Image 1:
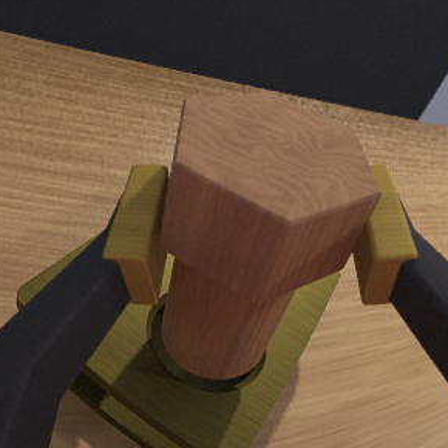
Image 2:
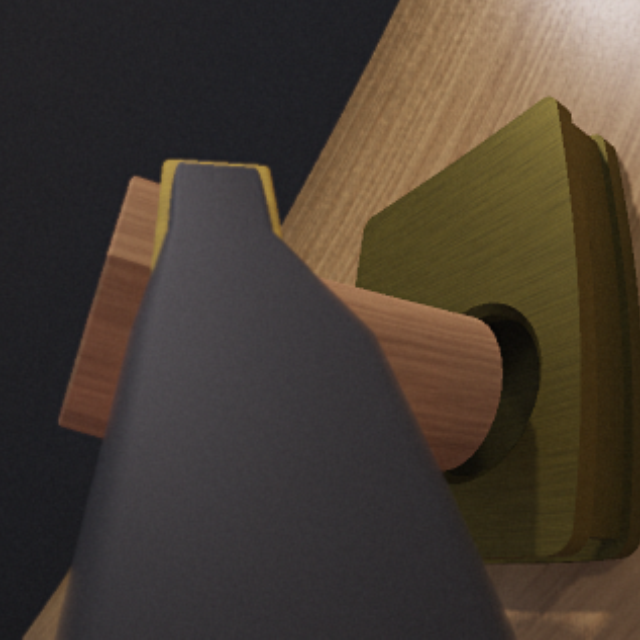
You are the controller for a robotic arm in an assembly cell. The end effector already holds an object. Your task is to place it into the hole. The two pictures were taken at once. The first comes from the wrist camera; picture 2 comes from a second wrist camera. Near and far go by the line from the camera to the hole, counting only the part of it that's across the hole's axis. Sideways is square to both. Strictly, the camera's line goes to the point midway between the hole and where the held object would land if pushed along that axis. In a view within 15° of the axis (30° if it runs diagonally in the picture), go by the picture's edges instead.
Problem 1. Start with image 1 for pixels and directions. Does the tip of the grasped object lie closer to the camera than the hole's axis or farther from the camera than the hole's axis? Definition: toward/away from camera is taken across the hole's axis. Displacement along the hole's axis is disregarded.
Closer
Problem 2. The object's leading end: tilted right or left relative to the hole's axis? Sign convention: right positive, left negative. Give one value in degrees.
9
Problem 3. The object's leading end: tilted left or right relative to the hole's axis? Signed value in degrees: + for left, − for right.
-9
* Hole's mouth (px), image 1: (208, 336)
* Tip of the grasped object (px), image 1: (213, 334)
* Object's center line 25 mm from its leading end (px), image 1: (231, 284)
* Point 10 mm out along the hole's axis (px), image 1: (219, 320)
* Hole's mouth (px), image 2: (467, 391)
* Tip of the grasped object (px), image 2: (451, 393)
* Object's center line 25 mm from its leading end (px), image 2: (339, 371)
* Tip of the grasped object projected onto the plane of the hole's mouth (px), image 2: (469, 399)
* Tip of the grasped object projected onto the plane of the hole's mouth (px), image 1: (207, 342)
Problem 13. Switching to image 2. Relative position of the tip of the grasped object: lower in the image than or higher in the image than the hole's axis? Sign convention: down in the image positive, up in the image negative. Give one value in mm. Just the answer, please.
1.3
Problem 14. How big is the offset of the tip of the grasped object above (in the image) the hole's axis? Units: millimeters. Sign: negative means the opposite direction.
-1.3
